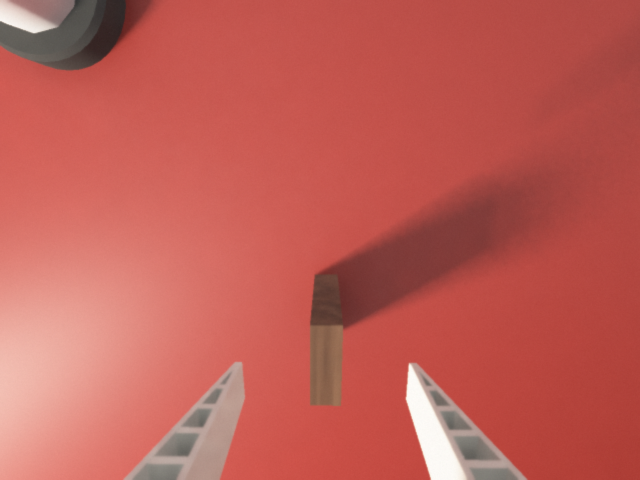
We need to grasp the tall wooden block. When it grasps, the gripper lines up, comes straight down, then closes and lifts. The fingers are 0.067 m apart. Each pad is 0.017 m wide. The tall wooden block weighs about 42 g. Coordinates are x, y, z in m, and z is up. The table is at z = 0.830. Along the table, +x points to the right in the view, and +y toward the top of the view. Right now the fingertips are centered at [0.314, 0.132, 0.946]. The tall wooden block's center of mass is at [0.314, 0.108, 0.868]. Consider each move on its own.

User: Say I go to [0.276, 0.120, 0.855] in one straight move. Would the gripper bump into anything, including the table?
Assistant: Yes

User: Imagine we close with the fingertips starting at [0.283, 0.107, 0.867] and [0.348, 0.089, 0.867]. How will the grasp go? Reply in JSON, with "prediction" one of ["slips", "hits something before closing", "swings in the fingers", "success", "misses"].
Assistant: {"prediction": "success"}

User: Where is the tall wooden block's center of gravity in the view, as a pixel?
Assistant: [325, 330]

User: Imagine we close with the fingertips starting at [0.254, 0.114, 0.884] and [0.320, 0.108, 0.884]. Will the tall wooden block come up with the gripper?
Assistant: No.

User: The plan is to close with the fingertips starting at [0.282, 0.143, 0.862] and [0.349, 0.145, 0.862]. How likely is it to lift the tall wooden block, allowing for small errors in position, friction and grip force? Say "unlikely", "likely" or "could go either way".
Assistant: could go either way

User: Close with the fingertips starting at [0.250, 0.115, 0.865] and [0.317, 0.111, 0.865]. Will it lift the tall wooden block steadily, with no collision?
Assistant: No.

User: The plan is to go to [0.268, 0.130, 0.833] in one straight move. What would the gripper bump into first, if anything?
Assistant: The tall wooden block
